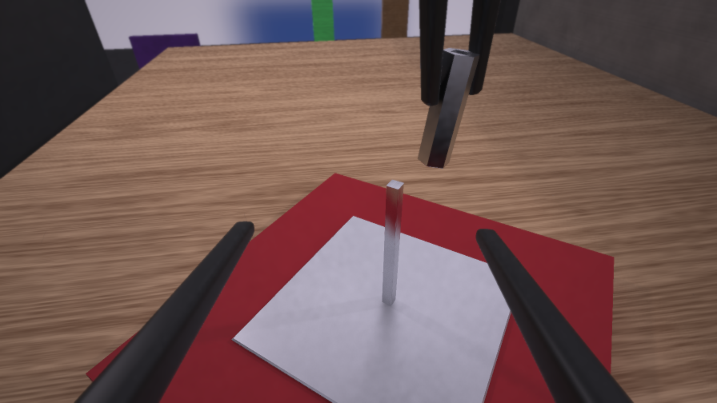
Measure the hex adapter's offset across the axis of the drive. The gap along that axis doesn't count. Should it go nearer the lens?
Yes

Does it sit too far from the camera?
Yes.

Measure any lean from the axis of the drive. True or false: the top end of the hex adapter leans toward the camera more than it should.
False

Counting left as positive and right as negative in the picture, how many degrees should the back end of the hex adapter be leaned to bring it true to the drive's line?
7.0°

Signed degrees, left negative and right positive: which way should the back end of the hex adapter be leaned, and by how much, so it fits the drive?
-7.0°

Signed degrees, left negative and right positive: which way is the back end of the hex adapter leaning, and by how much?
+7.0°

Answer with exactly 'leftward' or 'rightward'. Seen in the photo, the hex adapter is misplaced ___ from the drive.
rightward
